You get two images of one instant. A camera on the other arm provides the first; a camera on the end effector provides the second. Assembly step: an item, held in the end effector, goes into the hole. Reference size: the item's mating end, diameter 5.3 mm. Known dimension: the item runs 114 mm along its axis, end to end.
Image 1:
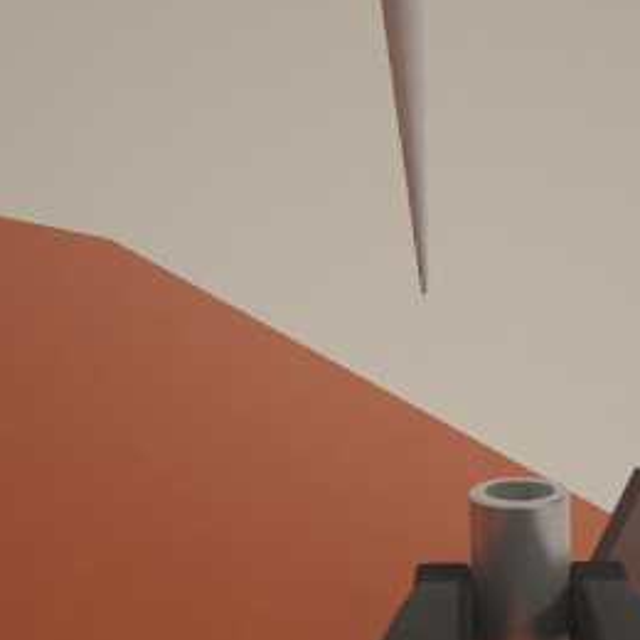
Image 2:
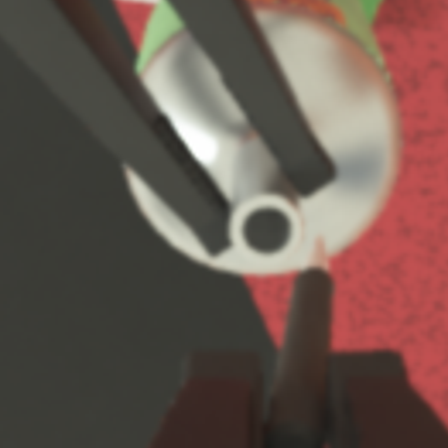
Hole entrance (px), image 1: x=519, y=490
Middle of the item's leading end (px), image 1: x=425, y=293
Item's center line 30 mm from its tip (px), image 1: x=405, y=39
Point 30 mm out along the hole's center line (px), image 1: x=517, y=271
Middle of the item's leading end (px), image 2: x=319, y=237
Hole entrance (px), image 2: x=267, y=230
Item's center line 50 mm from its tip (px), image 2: x=311, y=304
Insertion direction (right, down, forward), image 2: [0.00, -0.41, 0.91]
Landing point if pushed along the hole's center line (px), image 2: x=312, y=186
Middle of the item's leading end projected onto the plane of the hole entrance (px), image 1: x=433, y=497
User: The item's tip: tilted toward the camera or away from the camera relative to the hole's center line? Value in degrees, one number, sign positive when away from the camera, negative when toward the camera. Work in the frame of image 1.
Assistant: +10
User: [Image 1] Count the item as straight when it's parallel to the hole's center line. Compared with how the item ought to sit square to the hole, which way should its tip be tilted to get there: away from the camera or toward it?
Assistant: Toward it
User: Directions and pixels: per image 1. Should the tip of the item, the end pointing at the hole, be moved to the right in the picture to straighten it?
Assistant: No
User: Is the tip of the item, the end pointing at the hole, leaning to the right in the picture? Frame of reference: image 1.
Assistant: Yes
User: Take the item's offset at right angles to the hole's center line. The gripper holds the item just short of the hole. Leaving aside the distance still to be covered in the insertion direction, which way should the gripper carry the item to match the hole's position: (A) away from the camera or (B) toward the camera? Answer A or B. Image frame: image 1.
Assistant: A
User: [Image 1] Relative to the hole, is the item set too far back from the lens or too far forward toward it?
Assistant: Too far forward toward the lens, 2.4 mm.
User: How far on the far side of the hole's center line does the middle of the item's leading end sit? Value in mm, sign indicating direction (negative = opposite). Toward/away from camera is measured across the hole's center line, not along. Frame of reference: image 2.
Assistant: -8.0
